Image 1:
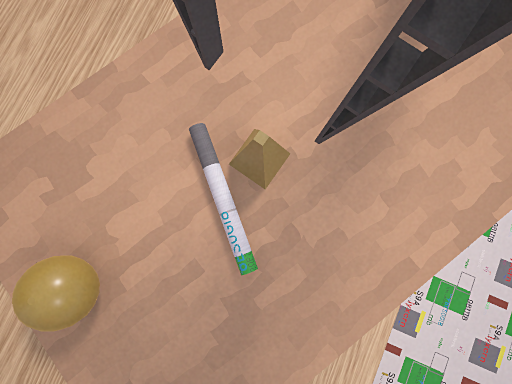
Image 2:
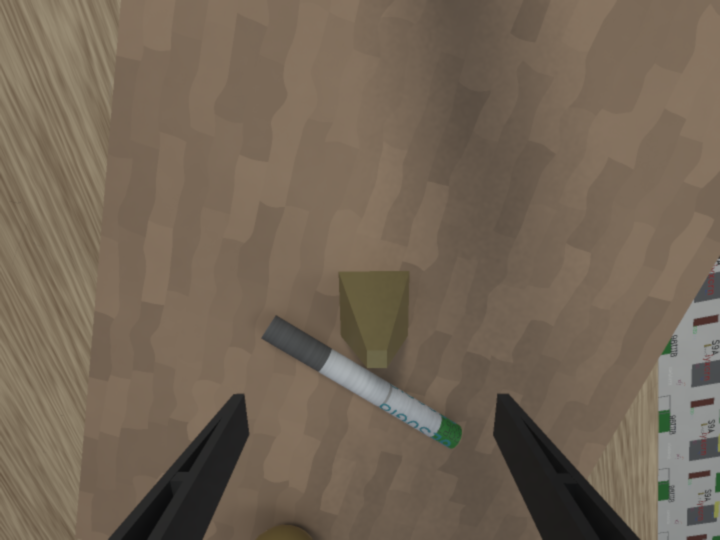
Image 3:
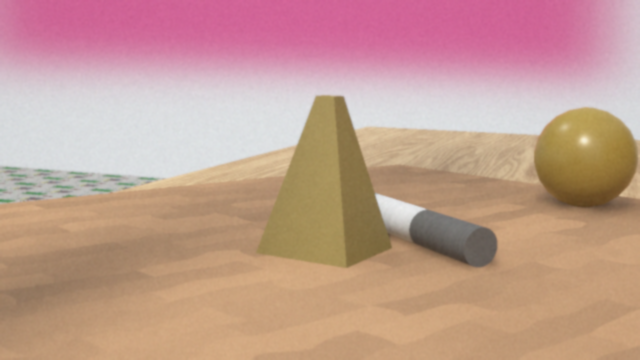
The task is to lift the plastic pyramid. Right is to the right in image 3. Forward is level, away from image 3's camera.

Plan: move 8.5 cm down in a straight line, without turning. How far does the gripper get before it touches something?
All the way
